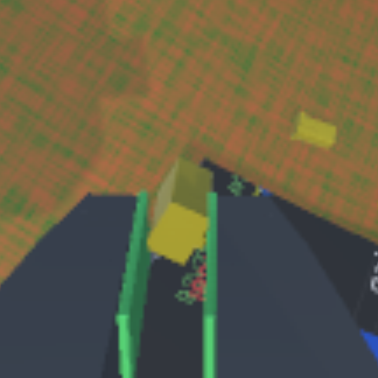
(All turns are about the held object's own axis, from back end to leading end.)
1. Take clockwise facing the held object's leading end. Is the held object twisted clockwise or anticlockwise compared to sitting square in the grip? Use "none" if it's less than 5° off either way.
Anticlockwise

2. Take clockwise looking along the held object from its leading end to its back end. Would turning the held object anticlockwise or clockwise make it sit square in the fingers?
Clockwise
